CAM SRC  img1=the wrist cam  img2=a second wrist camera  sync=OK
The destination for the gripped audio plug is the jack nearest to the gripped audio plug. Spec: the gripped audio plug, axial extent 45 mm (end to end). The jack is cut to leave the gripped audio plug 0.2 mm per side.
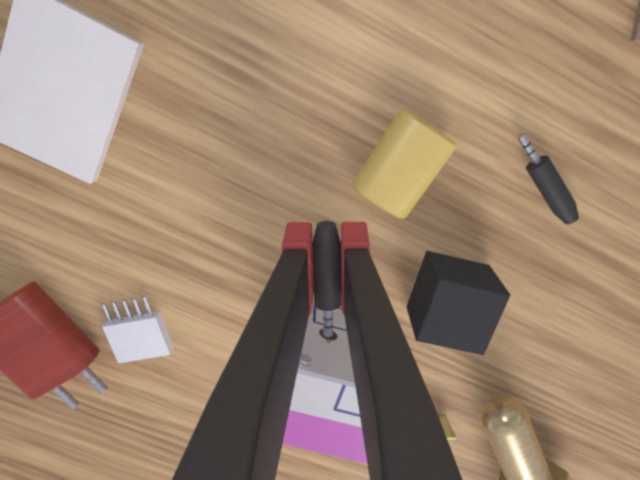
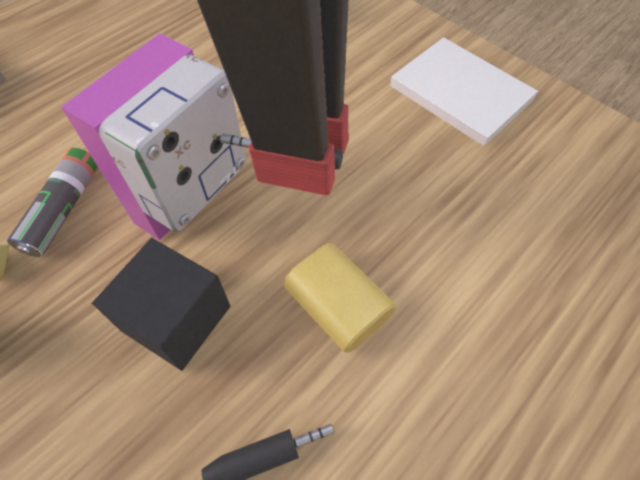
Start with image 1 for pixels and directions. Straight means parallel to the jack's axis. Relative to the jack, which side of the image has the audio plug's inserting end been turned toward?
Right
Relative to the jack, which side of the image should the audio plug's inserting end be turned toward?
Left
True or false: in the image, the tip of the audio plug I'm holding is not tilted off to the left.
True
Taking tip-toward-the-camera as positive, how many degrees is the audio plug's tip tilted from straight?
-7 degrees
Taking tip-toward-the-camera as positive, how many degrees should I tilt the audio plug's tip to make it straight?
7 degrees
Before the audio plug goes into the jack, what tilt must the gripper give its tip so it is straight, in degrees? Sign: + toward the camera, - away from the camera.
+7°
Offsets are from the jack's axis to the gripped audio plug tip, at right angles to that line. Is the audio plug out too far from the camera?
No
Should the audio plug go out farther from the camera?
Yes
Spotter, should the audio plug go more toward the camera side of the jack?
No
